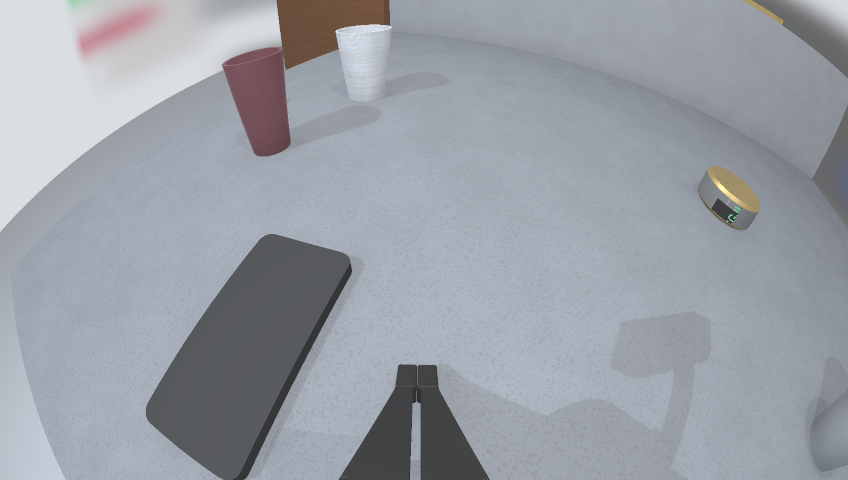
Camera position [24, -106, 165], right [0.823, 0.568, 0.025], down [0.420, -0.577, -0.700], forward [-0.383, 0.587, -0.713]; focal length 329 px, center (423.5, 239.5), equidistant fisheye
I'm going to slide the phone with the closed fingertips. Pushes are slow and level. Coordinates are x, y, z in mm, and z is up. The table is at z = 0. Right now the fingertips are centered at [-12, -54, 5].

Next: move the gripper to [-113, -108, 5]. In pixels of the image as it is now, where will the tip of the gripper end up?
[226, 334]

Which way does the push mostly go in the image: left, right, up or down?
left

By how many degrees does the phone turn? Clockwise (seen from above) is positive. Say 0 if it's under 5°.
0
